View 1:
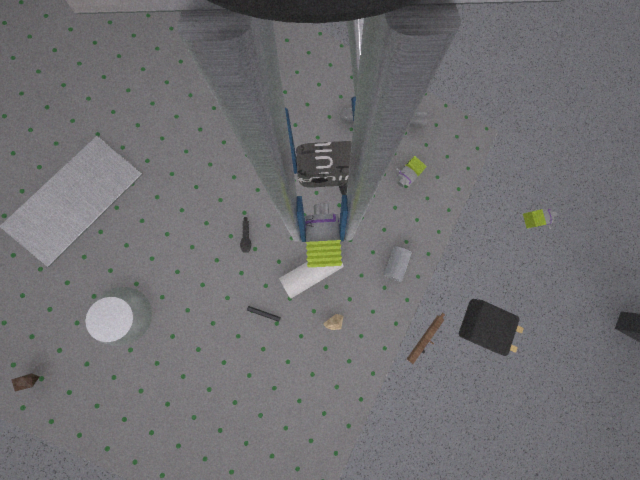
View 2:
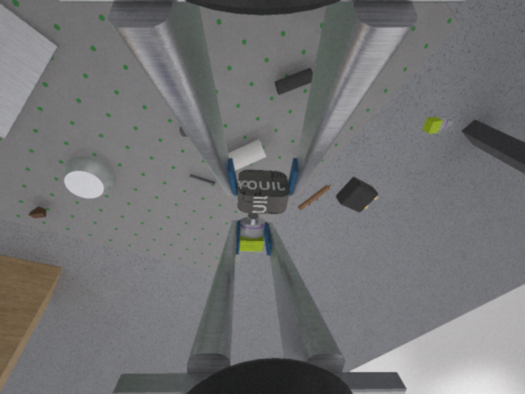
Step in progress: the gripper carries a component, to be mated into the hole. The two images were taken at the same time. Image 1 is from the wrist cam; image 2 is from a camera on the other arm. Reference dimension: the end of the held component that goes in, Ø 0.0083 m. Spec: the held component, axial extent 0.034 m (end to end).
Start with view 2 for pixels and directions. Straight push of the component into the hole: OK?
Yes. It's lined up and straight, so guide it straight in.
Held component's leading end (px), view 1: (321, 205)
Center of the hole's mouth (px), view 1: (319, 180)
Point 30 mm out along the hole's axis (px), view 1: (322, 234)
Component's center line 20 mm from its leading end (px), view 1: (323, 241)
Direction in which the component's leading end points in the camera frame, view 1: [-0.06, -1.00, 0.07]
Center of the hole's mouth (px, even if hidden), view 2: (254, 201)
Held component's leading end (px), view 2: (253, 215)
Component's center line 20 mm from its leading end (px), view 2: (251, 233)
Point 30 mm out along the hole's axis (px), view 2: (252, 230)
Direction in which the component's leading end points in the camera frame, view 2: [0.09, -0.76, -0.64]
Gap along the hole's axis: 14 mm
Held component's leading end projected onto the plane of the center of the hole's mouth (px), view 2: (254, 201)
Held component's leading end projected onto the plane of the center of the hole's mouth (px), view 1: (319, 180)
